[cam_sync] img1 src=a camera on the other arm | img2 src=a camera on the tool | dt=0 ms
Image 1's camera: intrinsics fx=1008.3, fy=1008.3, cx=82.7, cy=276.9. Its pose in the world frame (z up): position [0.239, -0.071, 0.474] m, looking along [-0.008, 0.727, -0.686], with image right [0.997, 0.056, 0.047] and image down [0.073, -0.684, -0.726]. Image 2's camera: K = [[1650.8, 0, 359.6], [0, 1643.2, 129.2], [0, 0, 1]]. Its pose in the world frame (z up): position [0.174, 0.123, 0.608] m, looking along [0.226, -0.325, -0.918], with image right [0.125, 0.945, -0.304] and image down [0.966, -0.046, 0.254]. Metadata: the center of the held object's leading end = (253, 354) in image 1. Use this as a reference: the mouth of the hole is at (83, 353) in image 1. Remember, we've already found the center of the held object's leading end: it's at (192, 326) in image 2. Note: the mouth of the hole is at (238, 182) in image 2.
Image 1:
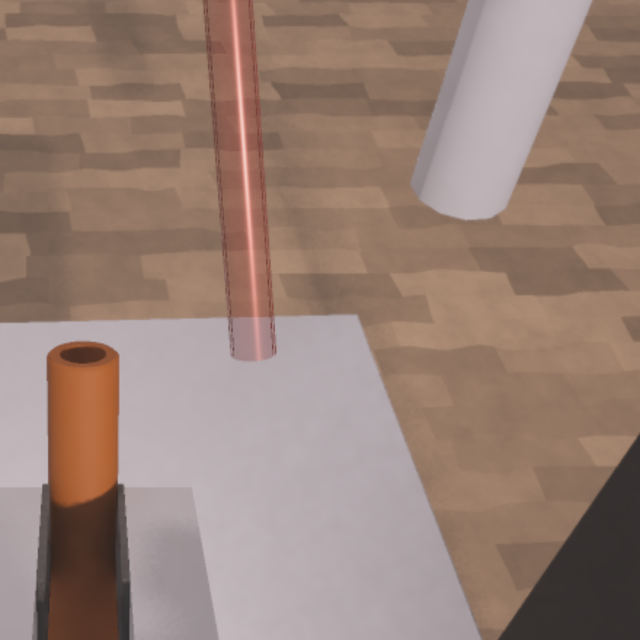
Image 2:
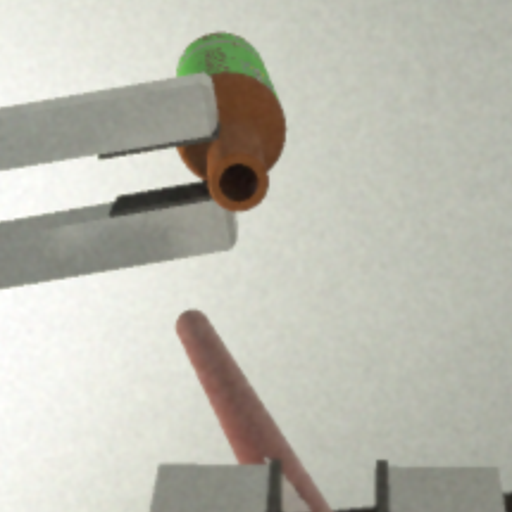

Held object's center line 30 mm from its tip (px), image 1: (235, 102)
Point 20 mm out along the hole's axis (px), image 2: (243, 207)
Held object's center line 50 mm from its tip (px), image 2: (223, 381)
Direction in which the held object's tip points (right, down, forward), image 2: [-0.18, -0.02, 0.98]
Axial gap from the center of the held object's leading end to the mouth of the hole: 0.5 cm
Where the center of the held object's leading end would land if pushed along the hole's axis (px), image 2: (192, 318)
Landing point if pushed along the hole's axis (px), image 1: (251, 390)
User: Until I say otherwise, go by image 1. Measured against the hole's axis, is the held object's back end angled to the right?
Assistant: No
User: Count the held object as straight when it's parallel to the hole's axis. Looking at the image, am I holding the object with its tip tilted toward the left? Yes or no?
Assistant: No
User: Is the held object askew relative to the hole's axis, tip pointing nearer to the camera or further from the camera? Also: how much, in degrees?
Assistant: Nearer, 5.0°
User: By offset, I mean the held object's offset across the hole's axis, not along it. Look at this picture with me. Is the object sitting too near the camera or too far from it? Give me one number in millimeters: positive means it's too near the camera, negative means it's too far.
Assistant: +9 mm
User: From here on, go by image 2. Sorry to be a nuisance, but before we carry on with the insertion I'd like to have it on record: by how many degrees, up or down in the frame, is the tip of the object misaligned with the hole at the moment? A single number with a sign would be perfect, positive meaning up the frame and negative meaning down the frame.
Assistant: -7.0°
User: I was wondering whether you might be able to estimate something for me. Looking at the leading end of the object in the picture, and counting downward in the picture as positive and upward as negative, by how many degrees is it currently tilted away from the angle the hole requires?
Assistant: +7.0°
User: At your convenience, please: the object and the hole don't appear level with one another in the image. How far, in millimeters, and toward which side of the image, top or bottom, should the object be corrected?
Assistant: Toward the top, 22 mm
